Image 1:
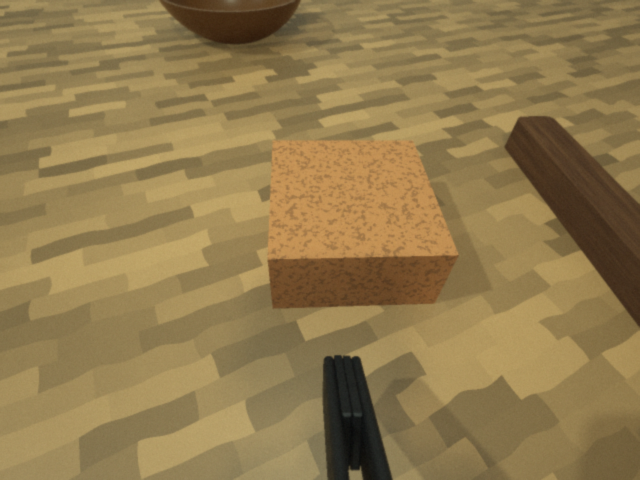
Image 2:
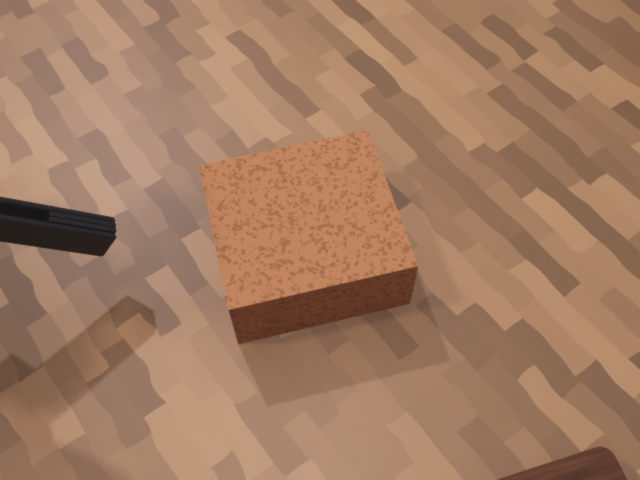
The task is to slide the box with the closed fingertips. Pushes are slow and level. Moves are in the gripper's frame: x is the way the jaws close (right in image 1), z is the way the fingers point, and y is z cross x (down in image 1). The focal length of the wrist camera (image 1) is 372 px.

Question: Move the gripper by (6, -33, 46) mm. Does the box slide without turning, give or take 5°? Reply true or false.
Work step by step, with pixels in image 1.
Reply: The push goes from (341, 378) to (347, 242).
In image 1, it goes mostly up.
The center of mass is at (348, 217). Projected to the push's height, it's at (351, 199).
The push's line passes through the center of mass.
Pushing up, through the center of mass, slides it with almost no turn.
Answer: true
